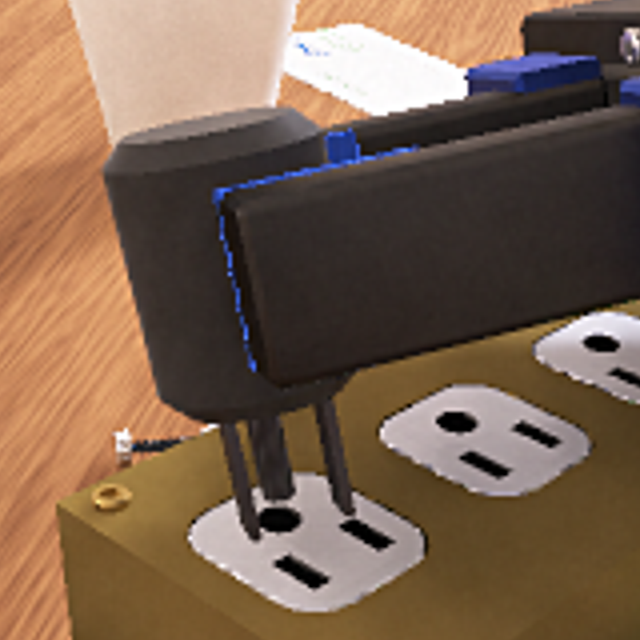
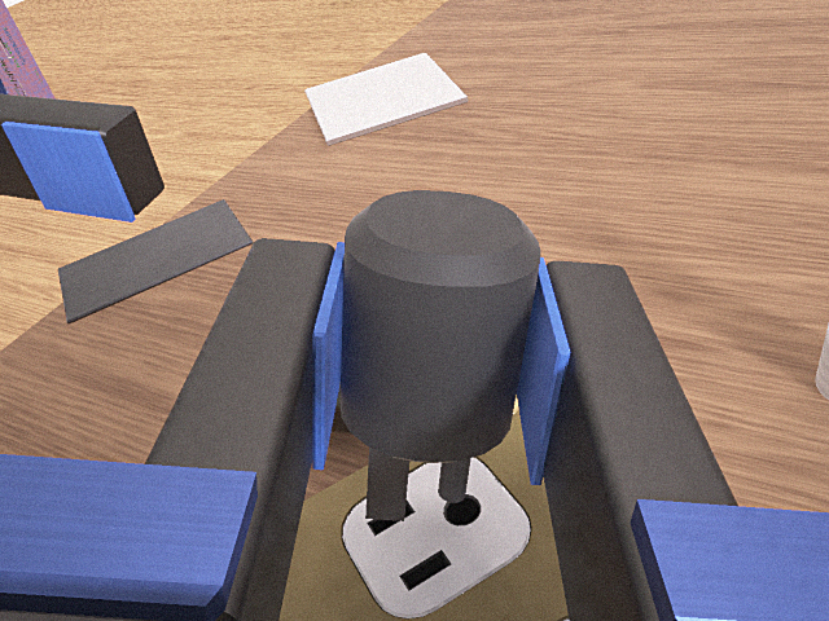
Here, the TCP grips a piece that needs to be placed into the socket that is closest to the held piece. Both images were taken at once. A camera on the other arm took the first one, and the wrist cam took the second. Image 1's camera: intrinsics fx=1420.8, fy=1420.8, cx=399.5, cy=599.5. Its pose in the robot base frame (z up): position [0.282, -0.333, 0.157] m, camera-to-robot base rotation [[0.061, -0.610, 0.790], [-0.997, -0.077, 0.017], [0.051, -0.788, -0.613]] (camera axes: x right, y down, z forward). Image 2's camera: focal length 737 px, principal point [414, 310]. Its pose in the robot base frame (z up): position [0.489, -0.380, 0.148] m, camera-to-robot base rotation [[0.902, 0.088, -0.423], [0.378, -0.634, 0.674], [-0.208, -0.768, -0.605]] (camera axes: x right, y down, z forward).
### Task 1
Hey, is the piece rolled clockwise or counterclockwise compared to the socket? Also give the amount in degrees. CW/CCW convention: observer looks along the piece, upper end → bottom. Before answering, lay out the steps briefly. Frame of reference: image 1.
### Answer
Across its bottom, its midline runs from [239, 524] to [339, 496]
Matched to the socket, that would run from [251, 530] to [326, 491]
So it's rolled about 29° clockwise
=> 29° clockwise

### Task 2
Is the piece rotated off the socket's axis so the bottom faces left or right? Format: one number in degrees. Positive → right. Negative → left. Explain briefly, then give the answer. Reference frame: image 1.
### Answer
Bottom at [289, 510]
50 mm back along its center line: [207, 128]
If it were straight, that would be at [291, 145]
The difference has a component of 87.7 px left
At about 8.61 px/mm, that's 87.7 / 8.61 = 10.2 mm
Its upper end leans asin(10.2 / 50) = 12° that way, so its bottom points right
=> +12

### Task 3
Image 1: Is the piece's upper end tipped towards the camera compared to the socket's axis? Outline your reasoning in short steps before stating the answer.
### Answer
If it were straight, the piece would be seen about 56° from end-on
It's seen about 70° from end-on
Its upper end leans 70 - 56 = 14° away from the camera, so its bottom points towards the camera
=> No

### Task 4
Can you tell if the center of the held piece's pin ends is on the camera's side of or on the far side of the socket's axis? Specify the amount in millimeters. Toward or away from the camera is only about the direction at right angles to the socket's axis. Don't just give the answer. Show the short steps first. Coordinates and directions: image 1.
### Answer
Image 1: bottom at [289, 510], socket at [308, 536]
Image 2: bottom at [417, 492], socket at [433, 527]
Let g be the gap along the axis, d the offset away from image 1's camera, and s the offset to the right in image 1
s ≈ -2.5 mm
In image 1 it looks 3.5 mm out along the axis: 0.81 g + 0.58 d = 3.5
In image 2 it looks -0.7 mm across the axis (right is positive): 0.86 d - 0.51 s = -0.7
Solving: g = 6.0 mm, d = -2.3 mm
=> 2.3 mm to the camera's side
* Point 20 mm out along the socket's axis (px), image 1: [309, 411]
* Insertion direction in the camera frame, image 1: [-0.05, 0.79, 0.61]
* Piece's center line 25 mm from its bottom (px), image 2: [429, 372]
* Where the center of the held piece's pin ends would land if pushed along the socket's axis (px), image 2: [424, 513]
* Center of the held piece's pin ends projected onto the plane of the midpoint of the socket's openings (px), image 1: [289, 546]

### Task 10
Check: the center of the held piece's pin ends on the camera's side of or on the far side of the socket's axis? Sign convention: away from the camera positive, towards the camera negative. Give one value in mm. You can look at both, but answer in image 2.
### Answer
+3.4
